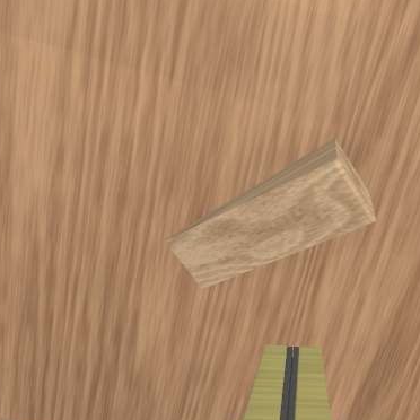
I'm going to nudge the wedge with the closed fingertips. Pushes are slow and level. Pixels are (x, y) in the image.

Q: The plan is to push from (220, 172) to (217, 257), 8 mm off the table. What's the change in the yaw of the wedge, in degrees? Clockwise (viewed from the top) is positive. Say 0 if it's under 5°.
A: -25
